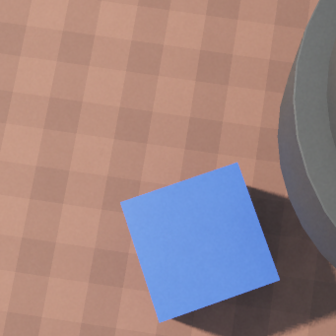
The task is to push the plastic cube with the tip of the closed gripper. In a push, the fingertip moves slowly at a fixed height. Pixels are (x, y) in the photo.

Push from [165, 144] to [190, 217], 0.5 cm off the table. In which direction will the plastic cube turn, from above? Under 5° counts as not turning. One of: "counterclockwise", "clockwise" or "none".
none
